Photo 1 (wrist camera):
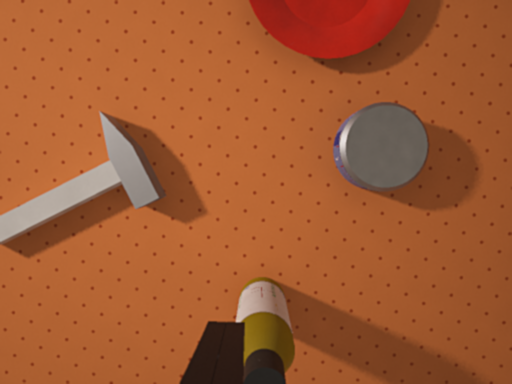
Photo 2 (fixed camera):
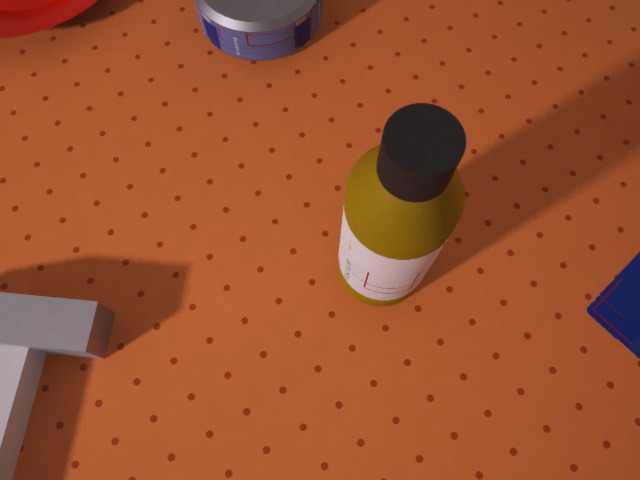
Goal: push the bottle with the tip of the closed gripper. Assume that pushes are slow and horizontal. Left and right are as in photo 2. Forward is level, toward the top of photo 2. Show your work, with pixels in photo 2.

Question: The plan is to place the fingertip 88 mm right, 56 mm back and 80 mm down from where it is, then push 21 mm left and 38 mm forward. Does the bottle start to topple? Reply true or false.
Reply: Center of mass: [393, 227]
Path: [472, 230] to [403, 131]
The push is 131 mm up, and the edge of the base is 24 mm past the center of mass.
Tipping takes table friction over about 0.2, and most tables have more.
Answer: true
